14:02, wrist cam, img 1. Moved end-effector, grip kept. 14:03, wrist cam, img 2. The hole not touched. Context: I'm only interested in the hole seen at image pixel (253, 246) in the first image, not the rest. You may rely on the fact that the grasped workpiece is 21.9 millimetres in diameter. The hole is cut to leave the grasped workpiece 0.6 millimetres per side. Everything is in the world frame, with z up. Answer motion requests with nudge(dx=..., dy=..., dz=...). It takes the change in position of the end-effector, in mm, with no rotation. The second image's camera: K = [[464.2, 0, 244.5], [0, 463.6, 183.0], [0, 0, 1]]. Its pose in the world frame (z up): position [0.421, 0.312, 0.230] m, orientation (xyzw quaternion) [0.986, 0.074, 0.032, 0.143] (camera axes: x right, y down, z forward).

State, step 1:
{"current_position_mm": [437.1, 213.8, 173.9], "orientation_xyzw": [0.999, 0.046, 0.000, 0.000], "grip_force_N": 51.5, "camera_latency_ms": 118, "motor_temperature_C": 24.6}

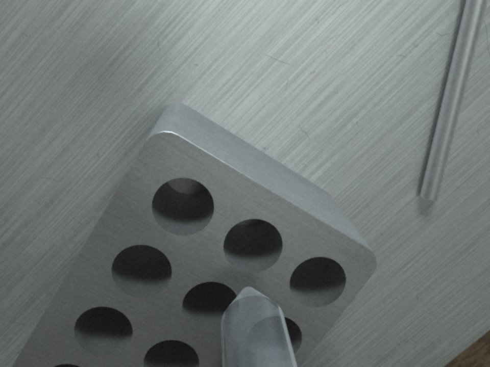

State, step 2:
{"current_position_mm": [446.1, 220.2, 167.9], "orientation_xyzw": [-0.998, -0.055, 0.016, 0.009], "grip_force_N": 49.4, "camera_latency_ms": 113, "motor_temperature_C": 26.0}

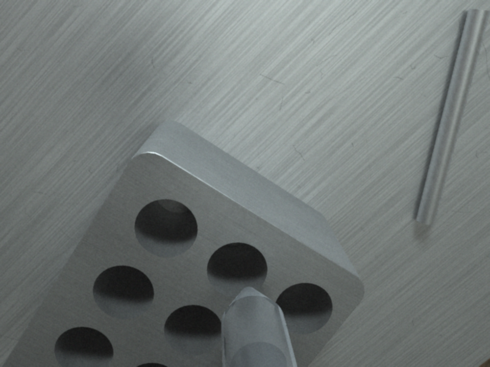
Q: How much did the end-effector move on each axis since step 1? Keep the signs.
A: [9.0, 6.4, -6.0]
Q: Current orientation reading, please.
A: [-0.998, -0.055, 0.016, 0.009]
